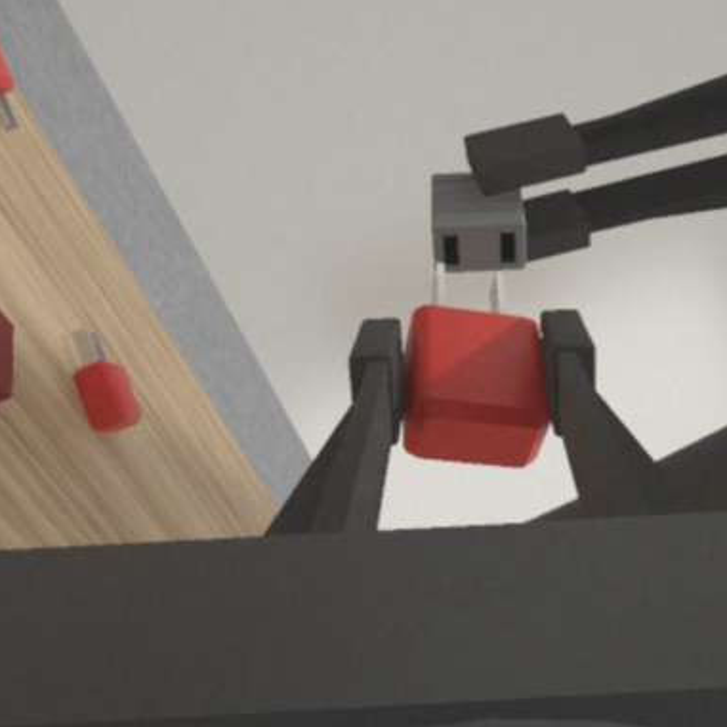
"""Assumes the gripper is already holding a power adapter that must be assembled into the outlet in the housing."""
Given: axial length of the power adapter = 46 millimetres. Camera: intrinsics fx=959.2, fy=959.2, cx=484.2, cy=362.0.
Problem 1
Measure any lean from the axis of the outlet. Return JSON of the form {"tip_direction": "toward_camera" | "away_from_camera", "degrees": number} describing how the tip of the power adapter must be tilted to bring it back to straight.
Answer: {"tip_direction": "away_from_camera", "degrees": 4}
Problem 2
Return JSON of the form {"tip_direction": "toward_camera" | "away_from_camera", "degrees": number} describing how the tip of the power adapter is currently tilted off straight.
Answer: {"tip_direction": "toward_camera", "degrees": 4}
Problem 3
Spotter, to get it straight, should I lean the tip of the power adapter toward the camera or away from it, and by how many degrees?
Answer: Away from the camera, 4°
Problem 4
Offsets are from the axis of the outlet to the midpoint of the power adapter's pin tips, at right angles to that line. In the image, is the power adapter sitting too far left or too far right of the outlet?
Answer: Left
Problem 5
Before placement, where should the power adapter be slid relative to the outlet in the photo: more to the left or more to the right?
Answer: It should be slid more to the right.
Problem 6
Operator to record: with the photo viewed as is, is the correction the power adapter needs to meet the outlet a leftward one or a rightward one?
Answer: Rightward
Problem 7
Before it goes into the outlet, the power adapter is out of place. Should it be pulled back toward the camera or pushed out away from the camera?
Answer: Pushed out
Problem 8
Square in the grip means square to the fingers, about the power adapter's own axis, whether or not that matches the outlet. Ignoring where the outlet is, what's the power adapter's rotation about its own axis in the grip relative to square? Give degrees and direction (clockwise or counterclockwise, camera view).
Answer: 14° clockwise
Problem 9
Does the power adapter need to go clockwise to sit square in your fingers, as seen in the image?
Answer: No
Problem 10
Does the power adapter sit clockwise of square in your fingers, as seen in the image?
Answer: Yes
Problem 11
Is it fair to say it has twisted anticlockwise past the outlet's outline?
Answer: No
